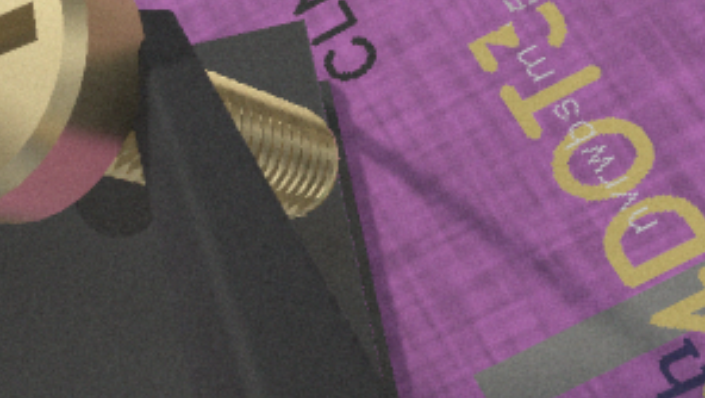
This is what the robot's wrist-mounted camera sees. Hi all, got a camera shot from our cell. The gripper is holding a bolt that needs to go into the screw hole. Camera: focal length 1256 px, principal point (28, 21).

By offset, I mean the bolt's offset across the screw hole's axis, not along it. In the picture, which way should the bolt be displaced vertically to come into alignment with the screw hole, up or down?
Up

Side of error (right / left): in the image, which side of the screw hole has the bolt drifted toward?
Right

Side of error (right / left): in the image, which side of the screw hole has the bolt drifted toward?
Right

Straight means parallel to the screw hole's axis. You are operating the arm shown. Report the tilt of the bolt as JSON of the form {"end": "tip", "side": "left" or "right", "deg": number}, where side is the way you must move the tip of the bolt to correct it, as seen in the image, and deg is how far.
{"end": "tip", "side": "left", "deg": 20}

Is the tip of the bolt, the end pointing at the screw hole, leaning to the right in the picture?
Yes
